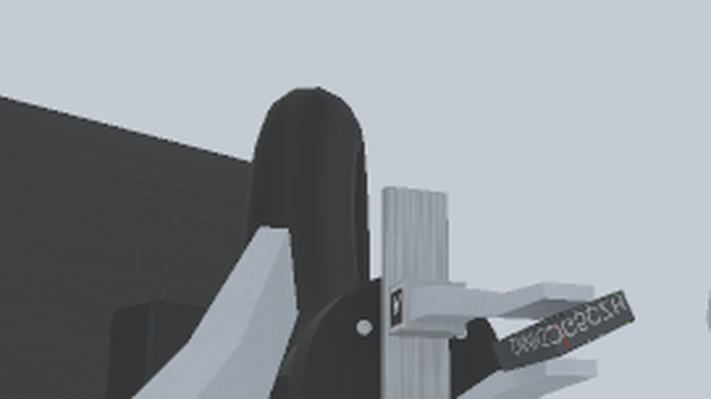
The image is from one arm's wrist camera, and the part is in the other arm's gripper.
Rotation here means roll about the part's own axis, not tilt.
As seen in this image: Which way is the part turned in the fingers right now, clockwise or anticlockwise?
anticlockwise
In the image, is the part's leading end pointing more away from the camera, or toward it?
toward
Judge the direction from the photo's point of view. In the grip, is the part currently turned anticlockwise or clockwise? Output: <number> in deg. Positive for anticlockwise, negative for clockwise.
25
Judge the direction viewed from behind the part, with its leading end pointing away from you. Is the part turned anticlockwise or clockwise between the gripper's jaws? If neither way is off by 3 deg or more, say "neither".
clockwise
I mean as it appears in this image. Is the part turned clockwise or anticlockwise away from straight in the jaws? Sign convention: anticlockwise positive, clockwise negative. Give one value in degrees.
25
